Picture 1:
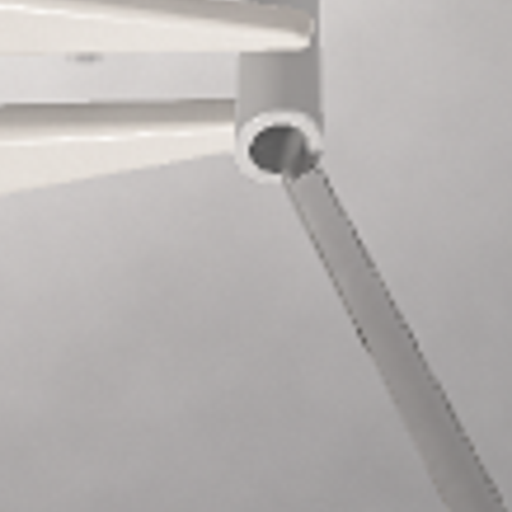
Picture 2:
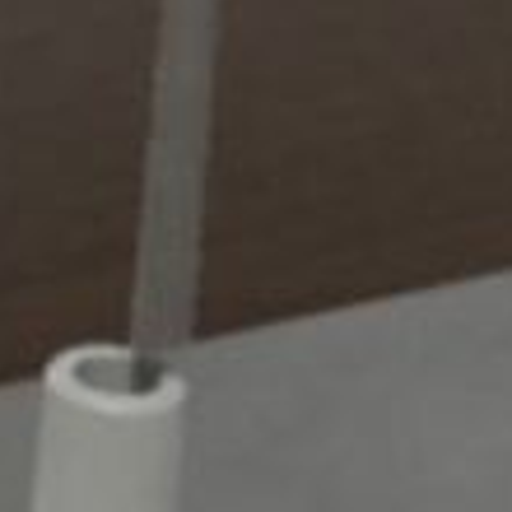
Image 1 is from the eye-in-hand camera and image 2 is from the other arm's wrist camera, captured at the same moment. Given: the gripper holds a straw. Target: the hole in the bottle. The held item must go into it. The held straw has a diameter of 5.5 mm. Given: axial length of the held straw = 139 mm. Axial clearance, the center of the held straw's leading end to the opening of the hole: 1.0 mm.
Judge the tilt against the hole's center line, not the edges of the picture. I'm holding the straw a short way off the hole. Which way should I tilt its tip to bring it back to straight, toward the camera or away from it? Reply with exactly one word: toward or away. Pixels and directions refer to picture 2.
away
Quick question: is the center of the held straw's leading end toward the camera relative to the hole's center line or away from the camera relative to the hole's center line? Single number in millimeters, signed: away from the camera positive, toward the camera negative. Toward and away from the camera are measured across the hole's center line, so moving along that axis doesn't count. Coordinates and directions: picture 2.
2.6
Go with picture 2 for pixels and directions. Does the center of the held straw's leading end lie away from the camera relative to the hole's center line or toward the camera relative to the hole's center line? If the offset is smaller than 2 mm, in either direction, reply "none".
Away
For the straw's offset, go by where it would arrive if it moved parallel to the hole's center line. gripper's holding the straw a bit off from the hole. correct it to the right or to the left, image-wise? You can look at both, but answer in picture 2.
to the left
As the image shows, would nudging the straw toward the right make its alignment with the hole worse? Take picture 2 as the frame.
Yes
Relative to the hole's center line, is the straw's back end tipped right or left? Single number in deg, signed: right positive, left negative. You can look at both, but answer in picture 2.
1
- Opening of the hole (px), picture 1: (279, 148)
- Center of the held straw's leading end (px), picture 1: (299, 171)
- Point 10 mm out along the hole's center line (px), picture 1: (278, 196)
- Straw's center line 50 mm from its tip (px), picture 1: (437, 434)
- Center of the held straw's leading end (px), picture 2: (158, 355)
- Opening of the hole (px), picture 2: (116, 375)
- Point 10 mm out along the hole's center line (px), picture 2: (127, 244)
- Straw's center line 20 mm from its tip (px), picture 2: (182, 101)
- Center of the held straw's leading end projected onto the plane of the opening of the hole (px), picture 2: (157, 368)
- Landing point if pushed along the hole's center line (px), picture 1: (299, 167)
